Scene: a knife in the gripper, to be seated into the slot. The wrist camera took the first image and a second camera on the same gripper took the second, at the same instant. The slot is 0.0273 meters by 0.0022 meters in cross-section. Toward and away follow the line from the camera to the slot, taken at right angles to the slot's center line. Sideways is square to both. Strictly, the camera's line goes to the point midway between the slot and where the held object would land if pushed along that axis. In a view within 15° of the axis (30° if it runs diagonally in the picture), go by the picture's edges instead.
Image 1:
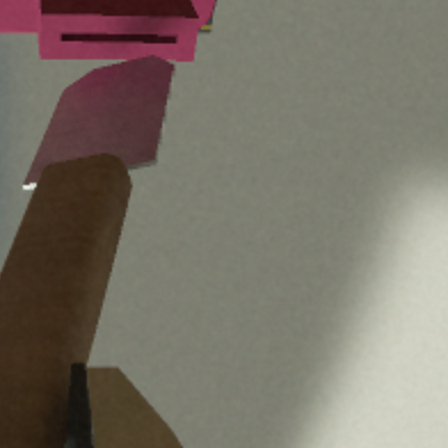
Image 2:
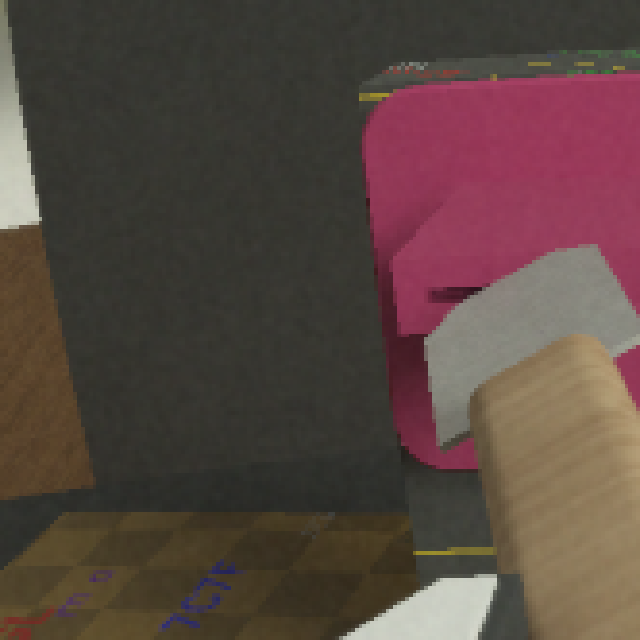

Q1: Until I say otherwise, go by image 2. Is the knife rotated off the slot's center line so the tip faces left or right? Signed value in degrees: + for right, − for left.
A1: -13
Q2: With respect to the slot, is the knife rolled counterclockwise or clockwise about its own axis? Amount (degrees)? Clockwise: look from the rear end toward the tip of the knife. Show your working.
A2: Across its tip, its midline runs from (461, 304) to (551, 253)
Matched to the slot, that would run from (455, 285) to (556, 272)
So it's rolled about 24° counterclockwise
=> 24° counterclockwise
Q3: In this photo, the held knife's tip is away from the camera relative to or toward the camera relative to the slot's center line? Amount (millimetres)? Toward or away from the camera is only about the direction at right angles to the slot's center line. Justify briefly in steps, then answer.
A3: Image 2: tip at (505, 278), slot at (518, 291)
Image 1: tip at (123, 62), slot at (119, 38)
Let g be the gap along the axis, d the offset away from image 2's camera, and s the offset to the right in image 2
s ≈ -2.5 mm
In image 2 it looks -0.7 mm out along the axis: 0.34 g + 0.94 d + 0.02 s = -0.7
In image 1 it looks 5.7 mm out along the axis: 0.47 g - 0.53 d - 0.71 s = 5.7
Solving: g = 5.4 mm, d = -2.6 mm
=> 2.6 mm toward
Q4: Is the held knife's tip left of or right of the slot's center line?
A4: left
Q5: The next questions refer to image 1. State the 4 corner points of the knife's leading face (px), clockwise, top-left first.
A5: (94, 68), (152, 55), (153, 57), (95, 70)
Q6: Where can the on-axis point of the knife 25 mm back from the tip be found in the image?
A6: (106, 118)
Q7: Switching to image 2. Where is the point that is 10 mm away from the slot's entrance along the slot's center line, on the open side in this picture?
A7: (505, 313)
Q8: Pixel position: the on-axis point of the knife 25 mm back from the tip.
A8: (524, 333)
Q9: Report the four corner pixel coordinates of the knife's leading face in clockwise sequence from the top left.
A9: (460, 302), (550, 252), (551, 255), (462, 305)
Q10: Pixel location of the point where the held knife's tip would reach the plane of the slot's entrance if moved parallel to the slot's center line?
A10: (512, 267)
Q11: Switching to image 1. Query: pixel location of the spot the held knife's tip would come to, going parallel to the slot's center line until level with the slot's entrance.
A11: (120, 51)
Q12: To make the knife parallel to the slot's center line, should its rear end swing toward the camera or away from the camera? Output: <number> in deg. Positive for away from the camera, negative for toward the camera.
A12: +5
